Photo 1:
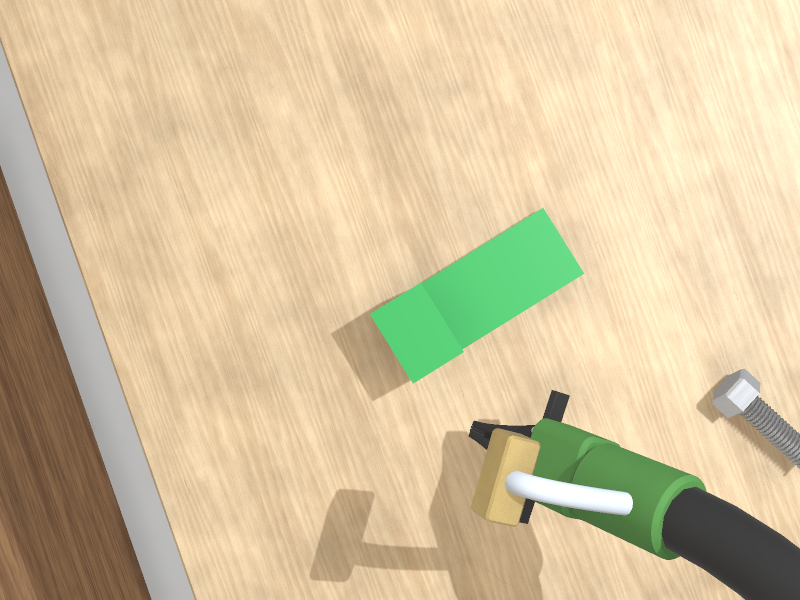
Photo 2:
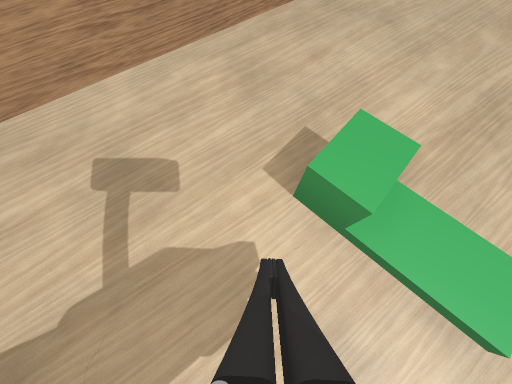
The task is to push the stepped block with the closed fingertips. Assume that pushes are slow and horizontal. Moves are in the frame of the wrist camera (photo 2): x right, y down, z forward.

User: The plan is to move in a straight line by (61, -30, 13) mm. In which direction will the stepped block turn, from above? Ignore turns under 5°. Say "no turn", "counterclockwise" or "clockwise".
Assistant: no turn
